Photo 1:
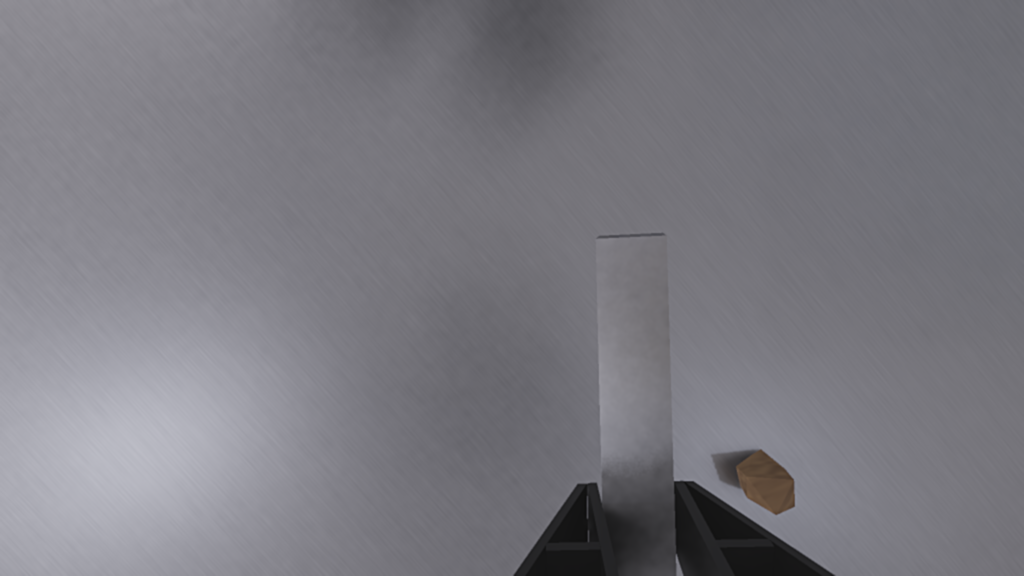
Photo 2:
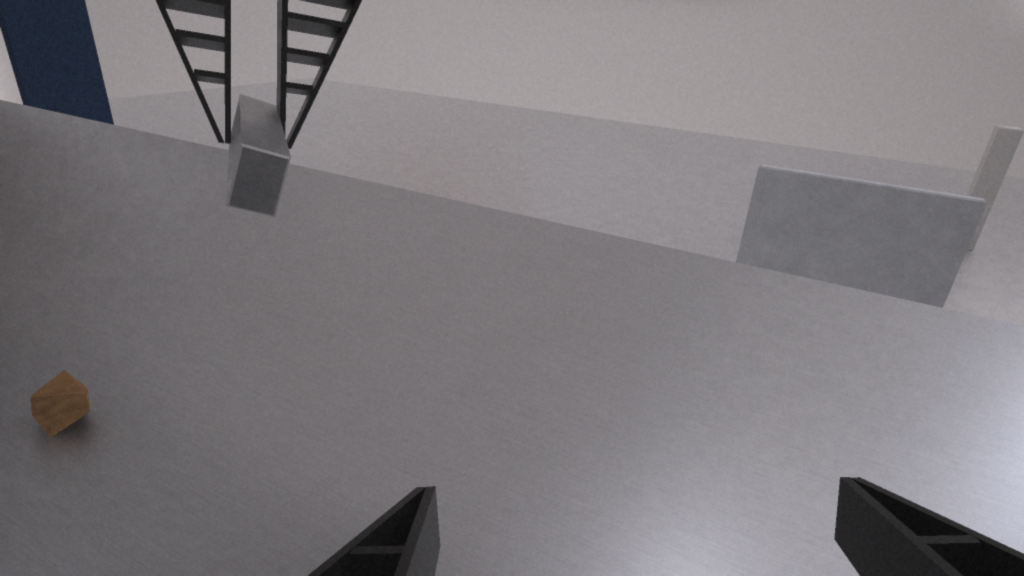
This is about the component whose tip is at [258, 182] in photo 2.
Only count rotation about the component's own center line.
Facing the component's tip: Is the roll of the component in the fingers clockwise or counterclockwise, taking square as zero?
clockwise

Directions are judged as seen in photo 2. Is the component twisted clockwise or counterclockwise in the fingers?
clockwise

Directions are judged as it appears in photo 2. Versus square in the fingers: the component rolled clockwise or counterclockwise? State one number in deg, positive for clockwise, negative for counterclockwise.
11
